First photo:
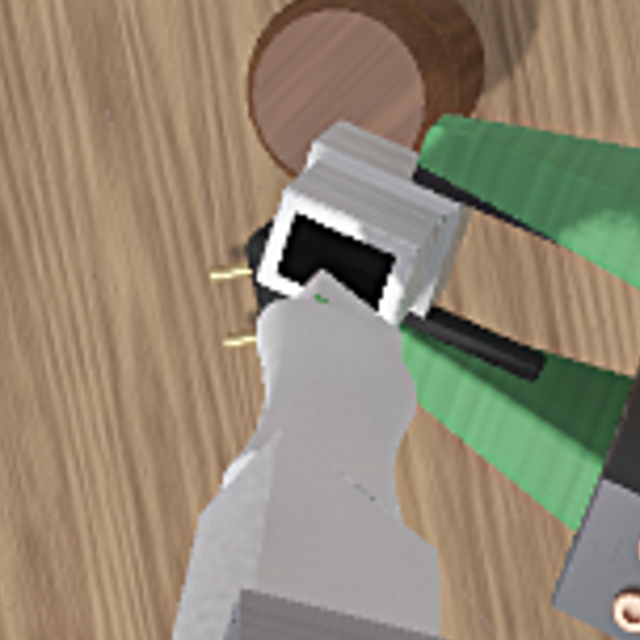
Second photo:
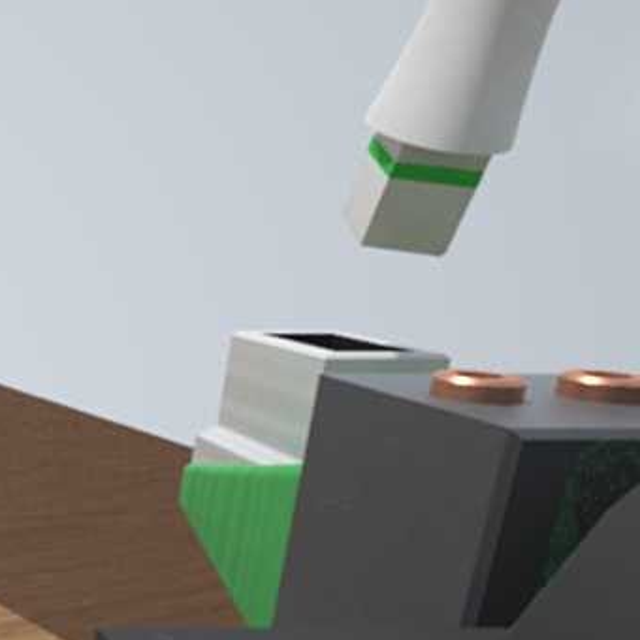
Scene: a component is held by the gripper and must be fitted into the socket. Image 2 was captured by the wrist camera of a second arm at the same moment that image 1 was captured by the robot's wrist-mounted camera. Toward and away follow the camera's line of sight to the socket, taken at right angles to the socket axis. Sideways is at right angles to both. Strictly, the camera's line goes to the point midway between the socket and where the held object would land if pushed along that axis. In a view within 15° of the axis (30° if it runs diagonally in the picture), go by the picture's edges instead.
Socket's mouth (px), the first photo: (334, 265)
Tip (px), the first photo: (341, 320)
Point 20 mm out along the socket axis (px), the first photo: (270, 334)
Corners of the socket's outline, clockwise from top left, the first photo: (294, 210), (396, 256), (374, 320), (274, 274)
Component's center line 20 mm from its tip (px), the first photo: (331, 419)
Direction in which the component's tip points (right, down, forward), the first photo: [0.06, -0.23, 0.97]
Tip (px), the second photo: (389, 234)
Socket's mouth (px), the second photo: (333, 342)
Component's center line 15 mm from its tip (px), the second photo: (460, 73)
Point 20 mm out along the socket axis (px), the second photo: (370, 144)
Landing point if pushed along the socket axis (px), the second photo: (366, 349)
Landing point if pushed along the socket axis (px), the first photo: (374, 282)

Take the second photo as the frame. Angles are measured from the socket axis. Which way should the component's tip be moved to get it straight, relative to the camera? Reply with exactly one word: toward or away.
toward

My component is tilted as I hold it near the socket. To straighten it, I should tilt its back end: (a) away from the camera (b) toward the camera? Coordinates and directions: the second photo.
a

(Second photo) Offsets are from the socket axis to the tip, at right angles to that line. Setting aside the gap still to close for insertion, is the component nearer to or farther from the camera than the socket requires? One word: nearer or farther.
nearer

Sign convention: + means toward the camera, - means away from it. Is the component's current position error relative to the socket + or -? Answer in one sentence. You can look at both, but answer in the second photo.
The error is +.

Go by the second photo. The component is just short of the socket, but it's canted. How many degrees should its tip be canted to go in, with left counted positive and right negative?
-11°

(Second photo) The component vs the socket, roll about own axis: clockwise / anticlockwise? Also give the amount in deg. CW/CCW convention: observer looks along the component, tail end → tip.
Clockwise, 23°

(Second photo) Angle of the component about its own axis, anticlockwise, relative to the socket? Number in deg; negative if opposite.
-23

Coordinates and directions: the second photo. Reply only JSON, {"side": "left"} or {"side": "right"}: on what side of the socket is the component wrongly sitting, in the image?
{"side": "right"}
